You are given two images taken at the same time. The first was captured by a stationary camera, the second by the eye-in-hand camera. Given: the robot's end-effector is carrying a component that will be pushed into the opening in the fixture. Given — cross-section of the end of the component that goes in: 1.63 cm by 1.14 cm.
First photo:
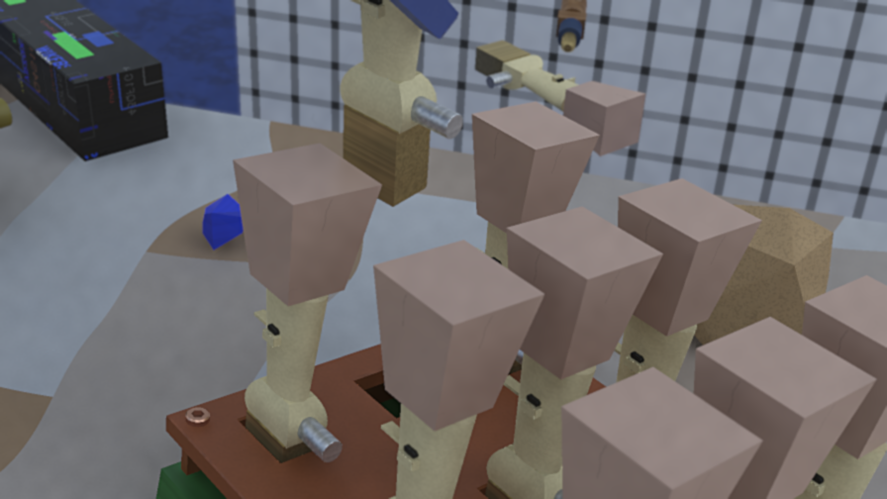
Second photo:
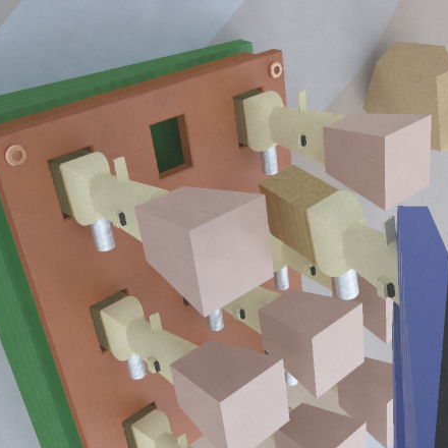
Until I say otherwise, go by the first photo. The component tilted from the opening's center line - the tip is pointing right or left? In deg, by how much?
right, 4 degrees
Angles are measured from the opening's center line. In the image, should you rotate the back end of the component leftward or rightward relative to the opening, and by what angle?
Rightward, 4°
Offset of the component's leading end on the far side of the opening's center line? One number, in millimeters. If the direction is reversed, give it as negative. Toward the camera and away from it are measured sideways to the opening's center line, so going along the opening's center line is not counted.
-5
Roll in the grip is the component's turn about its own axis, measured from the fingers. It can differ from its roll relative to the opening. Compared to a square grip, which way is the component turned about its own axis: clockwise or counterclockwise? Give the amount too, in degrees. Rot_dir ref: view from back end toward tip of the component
counterclockwise, 16 degrees
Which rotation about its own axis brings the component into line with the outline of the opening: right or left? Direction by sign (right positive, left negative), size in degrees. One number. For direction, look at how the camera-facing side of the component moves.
-10
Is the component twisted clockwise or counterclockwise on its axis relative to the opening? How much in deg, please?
counterclockwise, 10 degrees
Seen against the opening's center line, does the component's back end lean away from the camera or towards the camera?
towards
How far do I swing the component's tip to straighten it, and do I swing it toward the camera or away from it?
8°, toward the camera
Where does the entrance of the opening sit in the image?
[395, 390]
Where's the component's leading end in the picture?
[384, 184]
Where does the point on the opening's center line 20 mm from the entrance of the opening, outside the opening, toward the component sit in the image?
[404, 326]
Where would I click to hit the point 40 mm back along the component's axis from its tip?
[391, 28]
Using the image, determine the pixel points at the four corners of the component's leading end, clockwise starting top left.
[344, 179], [376, 162], [424, 189], [392, 207]
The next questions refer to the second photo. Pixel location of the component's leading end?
[280, 198]
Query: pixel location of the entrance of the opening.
[173, 147]
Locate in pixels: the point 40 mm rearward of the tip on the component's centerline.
[382, 262]
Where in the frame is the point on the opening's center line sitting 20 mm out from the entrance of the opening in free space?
[212, 161]
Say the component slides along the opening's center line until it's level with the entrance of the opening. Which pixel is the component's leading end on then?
[145, 148]
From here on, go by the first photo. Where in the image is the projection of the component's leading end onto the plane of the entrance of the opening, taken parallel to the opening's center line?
[357, 395]
